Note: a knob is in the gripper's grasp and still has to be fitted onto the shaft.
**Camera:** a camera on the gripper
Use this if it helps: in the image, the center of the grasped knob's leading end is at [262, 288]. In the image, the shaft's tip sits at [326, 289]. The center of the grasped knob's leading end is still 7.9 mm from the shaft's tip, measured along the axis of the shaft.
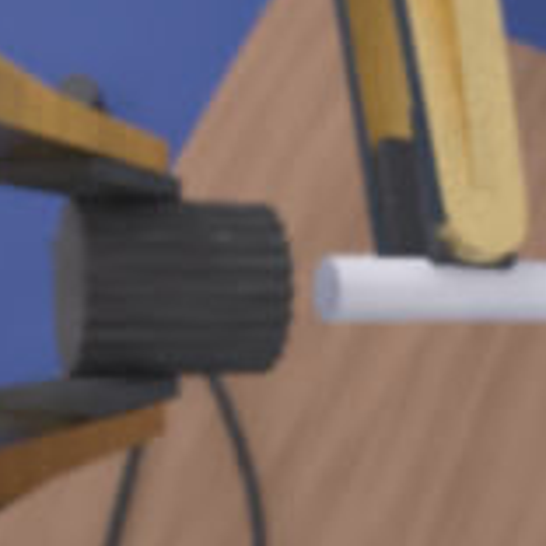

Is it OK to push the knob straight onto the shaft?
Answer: Yes. It's lined up and straight, so slide it straight on.
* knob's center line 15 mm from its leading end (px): [131, 287]
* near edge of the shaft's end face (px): [340, 289]
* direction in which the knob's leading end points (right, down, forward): [0.90, 0.02, 0.44]
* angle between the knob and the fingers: 52 deg
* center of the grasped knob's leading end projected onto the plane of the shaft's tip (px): [326, 289]
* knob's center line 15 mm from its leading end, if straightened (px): [131, 287]
